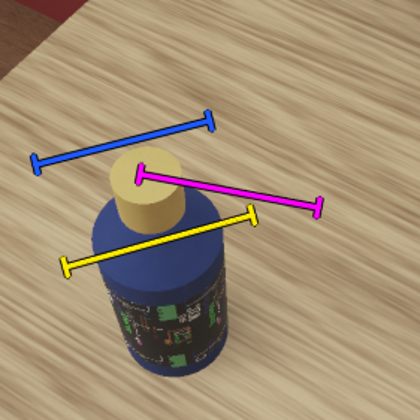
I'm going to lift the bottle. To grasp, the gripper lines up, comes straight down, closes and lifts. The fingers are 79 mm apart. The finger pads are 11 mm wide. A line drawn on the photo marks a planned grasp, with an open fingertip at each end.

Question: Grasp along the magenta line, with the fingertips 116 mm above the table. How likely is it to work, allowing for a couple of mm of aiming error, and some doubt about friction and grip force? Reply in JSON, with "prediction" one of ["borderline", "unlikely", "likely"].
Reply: {"prediction": "unlikely"}
